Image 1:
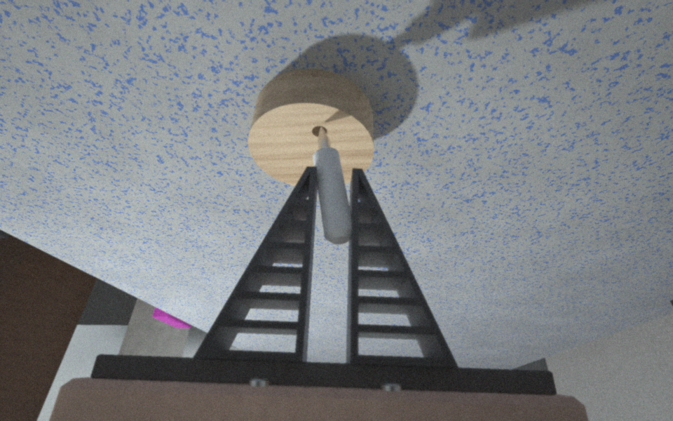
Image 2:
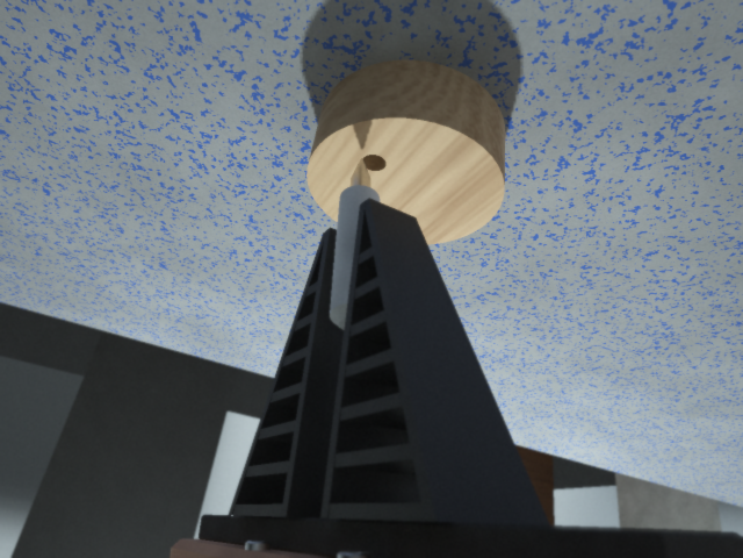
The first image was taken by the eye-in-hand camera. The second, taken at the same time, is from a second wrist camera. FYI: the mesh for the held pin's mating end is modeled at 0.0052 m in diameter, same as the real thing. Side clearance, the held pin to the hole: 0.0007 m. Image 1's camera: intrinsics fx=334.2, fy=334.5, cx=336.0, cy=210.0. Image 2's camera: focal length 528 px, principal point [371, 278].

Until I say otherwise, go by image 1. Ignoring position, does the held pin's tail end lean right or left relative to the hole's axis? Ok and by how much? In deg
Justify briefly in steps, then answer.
Tip at [321, 127]
50 mm back along its center line: [339, 237]
If it were straight, that would be at [313, 238]
The difference has a component of 26.8 px right
At about 3.05 px/mm, that's 26.8 / 3.05 = 8.8 mm
Its tail end leans asin(8.8 / 50) = 10° that way, so its tip points left
Answer: 10° right
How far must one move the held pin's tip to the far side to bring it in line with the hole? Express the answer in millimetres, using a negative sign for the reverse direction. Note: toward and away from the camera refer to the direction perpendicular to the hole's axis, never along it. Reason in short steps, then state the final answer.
Image 1: tip at [321, 127], hole at [319, 131]
Image 2: tip at [361, 159], hole at [374, 162]
Let g be the gap along the axis, d the offset away from image 1's camera, and s the offset to the right in image 1
s ≈ 0.5 mm
In image 1 it looks -1.7 mm out along the axis: 0.71 g + 0.7 d = -1.7
In image 2 it looks -3.3 mm across the axis (right is positive): 0.84 d + 0.55 s = -3.3
Solving: g = 1.8 mm, d = -4.3 mm
Answer: 4.3
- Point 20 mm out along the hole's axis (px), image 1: [316, 169]
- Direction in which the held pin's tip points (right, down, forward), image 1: [-0.15, -0.85, 0.51]
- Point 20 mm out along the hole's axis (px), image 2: [363, 223]
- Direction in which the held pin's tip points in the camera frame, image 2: [0.02, -0.80, 0.60]
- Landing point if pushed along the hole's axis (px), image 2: [362, 153]
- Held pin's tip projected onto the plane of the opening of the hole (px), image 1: [321, 124]
